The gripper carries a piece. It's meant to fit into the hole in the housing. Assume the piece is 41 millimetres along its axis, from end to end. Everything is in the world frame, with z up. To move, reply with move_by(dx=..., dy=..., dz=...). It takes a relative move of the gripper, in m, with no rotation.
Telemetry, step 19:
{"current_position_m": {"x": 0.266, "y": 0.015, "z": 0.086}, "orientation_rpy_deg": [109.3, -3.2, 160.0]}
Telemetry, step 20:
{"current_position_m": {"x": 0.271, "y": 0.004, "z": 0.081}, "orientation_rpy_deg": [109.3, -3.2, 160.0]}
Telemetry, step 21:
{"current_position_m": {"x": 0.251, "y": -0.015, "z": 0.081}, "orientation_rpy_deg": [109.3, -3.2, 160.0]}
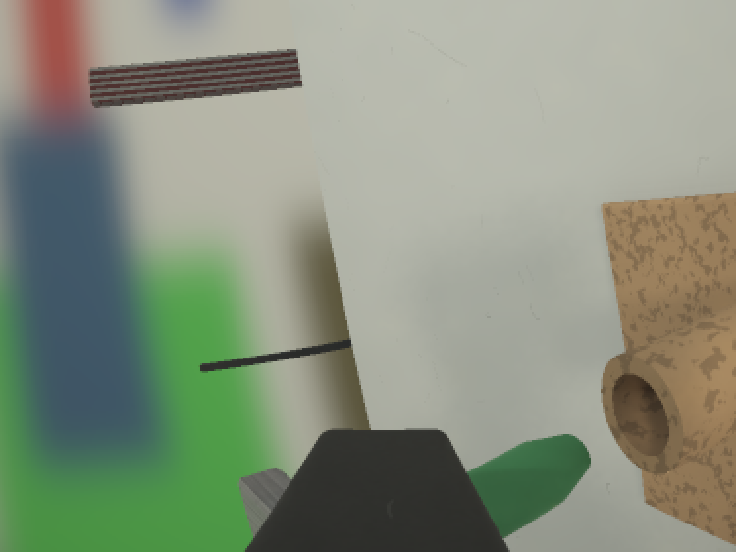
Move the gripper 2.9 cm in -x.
move_by(dx=-0.029, dy=0.000, dz=0.000)

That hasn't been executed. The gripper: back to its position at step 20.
move_by(dx=0.020, dy=0.019, dz=0.000)
